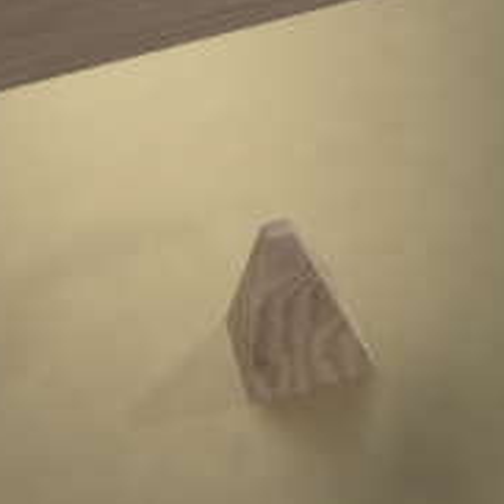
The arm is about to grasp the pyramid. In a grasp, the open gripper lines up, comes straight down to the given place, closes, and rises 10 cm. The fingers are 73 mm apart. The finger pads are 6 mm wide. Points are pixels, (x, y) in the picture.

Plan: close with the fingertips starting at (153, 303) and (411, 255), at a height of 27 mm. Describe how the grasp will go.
It's held firmly, and lifts cleanly.
